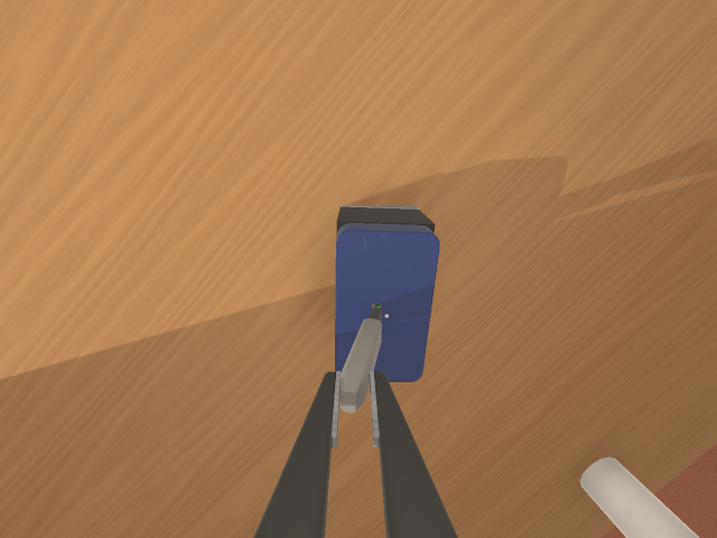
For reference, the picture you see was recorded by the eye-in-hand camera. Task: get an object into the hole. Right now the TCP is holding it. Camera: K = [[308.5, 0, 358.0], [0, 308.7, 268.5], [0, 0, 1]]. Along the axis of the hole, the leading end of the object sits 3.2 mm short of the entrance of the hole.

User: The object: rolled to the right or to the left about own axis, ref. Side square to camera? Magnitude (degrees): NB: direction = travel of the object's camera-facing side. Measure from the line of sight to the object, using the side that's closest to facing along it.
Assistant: 15° left

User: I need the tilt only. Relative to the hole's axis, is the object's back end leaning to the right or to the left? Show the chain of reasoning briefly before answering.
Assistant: Tip at (376, 318)
50 mm back along its center line: (350, 393)
If it were straight, that would be at (387, 396)
The difference has a component of 35.7 px to the left
At about 3.02 px/mm, that's 35.7 / 3.02 = 11.8 mm
Its back end leans asin(11.8 / 50) = 14° that way, so its tip points to the right
=> left

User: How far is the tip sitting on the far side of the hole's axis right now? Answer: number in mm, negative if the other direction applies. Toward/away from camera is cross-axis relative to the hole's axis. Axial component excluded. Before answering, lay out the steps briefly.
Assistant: Tip at (376, 318), hole at (376, 315)
Gap along the axis ≈ 3.2 mm
Pushed straight in, it lands at (376, 315)
Its miss has a component of 0.0 px further from the camera
Scale that way ≈ 1.8 px/mm
Offset = 0.0 / 1.8 = 0.0 mm
=> 0.0
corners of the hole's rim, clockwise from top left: (372, 304), (381, 304), (380, 326), (370, 326)
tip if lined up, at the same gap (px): (376, 318)
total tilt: 14°
